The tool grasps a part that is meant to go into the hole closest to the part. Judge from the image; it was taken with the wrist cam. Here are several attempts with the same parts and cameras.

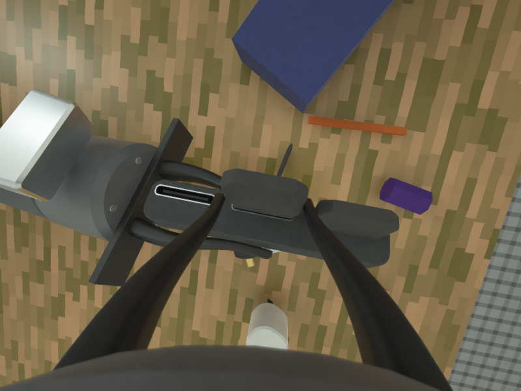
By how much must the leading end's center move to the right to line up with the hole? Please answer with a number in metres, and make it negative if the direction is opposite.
-0.0001
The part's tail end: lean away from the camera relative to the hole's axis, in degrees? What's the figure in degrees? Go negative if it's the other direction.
0

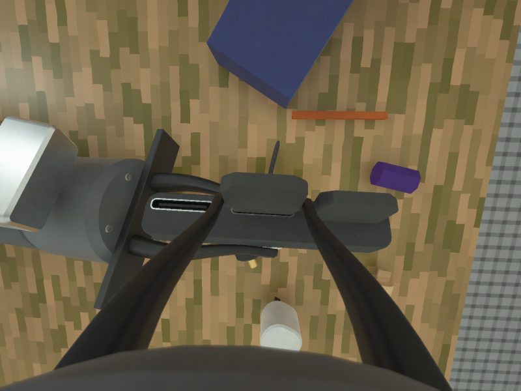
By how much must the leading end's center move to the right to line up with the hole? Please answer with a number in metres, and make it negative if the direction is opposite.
0.0000
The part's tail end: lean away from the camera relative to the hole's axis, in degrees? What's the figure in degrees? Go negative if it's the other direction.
0
